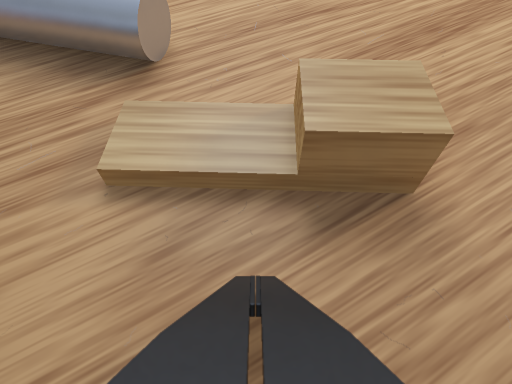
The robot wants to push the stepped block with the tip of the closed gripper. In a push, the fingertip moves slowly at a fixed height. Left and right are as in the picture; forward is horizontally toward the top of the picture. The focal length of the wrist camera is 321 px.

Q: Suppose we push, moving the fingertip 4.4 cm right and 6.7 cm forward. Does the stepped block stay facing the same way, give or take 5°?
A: No.
